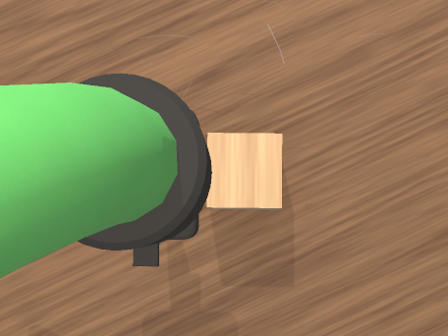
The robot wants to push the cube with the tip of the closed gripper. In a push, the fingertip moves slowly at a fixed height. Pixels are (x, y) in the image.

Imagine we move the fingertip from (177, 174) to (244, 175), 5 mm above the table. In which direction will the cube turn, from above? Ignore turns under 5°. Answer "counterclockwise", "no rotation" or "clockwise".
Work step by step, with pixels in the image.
In the image, it goes mostly right.
The center of mass is at (244, 173).
The push's line passes through the center of mass.
Pushing right, through the center of mass, slides it with almost no turn.
Answer: no rotation
